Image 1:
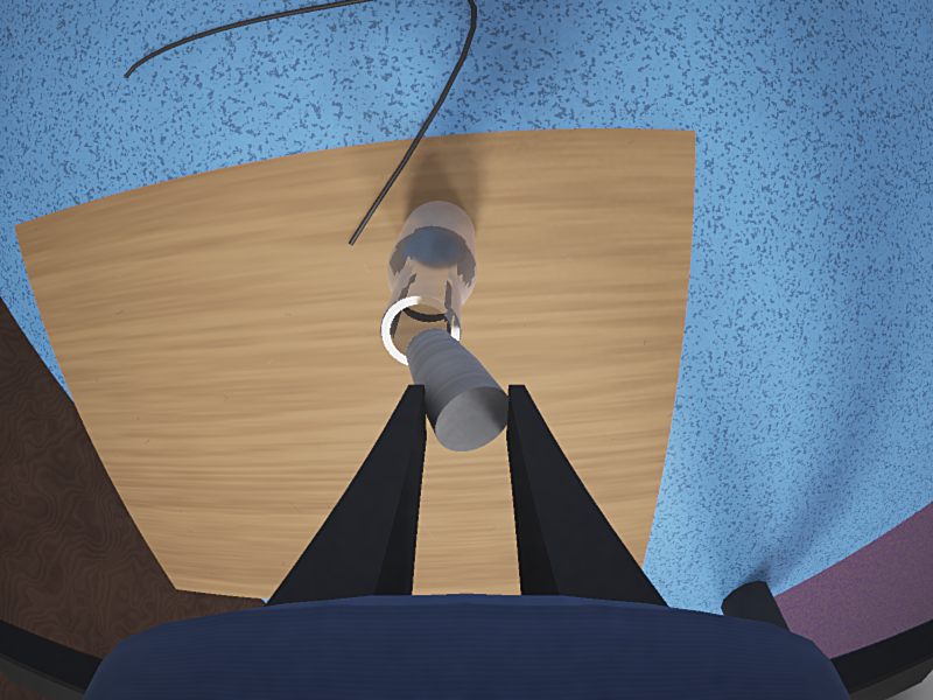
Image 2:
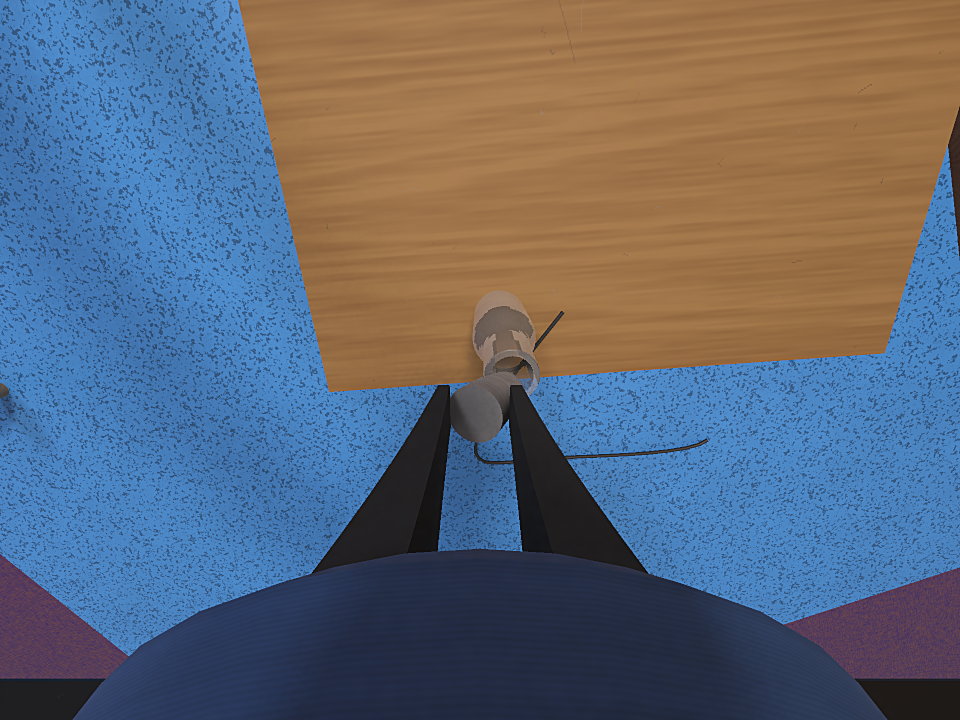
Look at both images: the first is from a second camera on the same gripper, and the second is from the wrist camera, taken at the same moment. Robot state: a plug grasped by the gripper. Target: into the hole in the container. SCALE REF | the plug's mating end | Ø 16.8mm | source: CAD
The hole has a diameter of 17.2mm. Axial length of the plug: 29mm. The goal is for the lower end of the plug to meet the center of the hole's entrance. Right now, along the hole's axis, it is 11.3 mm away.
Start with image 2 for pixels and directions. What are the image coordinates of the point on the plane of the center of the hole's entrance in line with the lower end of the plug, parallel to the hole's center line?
(503, 377)
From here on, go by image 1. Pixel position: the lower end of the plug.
(430, 350)
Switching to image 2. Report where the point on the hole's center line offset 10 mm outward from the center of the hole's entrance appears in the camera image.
(514, 386)
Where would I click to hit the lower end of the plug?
(505, 388)
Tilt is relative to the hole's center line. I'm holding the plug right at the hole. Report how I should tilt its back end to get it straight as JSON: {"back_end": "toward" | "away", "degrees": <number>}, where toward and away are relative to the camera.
{"back_end": "away", "degrees": 12}
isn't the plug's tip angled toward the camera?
no
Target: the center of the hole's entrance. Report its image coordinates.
(512, 376)
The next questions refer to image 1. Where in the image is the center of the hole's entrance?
(420, 332)
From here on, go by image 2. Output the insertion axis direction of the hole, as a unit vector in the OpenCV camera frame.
[0.00, -0.33, 0.94]
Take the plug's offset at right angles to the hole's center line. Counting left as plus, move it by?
-3.4 mm
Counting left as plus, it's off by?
3.4 mm
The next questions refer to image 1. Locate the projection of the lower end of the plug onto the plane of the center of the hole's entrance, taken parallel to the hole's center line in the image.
(432, 332)
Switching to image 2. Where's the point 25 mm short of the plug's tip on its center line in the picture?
(479, 410)
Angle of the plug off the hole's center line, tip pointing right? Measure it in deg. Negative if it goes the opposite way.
20
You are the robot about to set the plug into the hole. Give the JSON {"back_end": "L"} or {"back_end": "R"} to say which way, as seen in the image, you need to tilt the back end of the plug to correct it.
{"back_end": "R"}
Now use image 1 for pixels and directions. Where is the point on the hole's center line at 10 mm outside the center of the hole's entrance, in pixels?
(417, 349)
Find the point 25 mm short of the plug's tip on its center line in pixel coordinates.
(467, 409)
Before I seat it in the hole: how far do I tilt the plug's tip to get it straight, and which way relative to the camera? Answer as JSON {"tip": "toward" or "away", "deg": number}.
{"tip": "away", "deg": 3}
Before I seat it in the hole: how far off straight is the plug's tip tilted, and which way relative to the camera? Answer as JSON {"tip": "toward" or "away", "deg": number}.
{"tip": "toward", "deg": 3}
